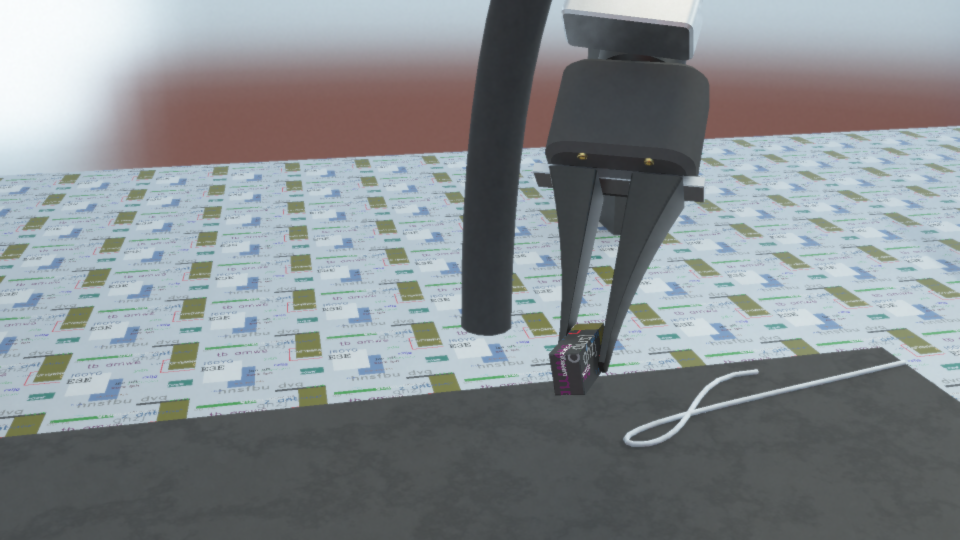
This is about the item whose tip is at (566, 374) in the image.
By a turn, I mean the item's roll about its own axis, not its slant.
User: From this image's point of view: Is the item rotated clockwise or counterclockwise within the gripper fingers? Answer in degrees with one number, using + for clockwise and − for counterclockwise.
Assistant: -12

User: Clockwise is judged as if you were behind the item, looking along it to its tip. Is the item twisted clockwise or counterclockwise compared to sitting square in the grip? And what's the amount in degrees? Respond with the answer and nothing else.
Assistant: 12° clockwise

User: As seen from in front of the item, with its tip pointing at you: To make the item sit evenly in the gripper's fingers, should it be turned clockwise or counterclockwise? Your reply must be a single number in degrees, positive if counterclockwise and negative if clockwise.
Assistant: -12
